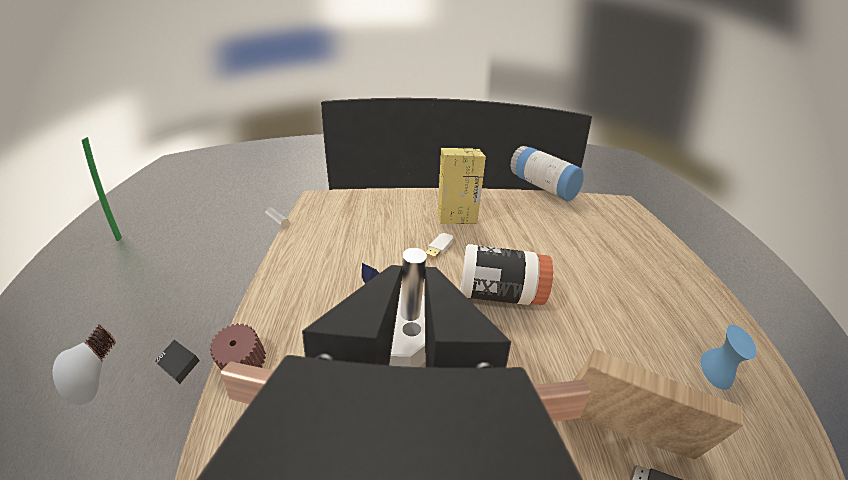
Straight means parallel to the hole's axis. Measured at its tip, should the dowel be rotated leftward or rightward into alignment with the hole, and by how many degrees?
Rightward, 3°
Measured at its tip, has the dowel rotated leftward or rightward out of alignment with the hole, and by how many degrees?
Leftward, 3°
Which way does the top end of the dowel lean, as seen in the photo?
Right
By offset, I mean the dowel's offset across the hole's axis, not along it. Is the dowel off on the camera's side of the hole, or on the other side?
the camera's side
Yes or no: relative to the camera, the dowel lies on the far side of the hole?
No
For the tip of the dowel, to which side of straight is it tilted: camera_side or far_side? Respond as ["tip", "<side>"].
["tip", "far_side"]
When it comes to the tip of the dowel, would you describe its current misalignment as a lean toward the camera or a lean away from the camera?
Away
